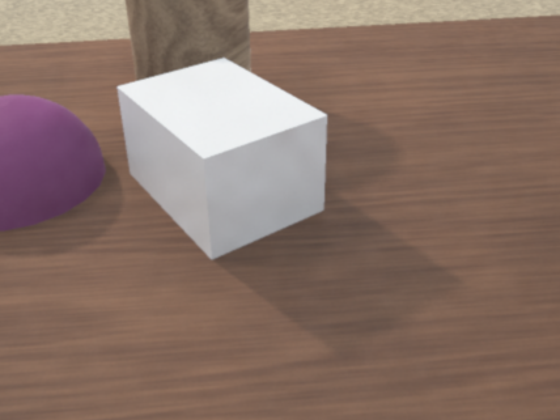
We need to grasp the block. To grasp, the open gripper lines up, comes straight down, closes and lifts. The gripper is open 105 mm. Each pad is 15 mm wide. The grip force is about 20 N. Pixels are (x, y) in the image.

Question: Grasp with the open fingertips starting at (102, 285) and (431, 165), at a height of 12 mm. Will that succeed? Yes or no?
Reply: No
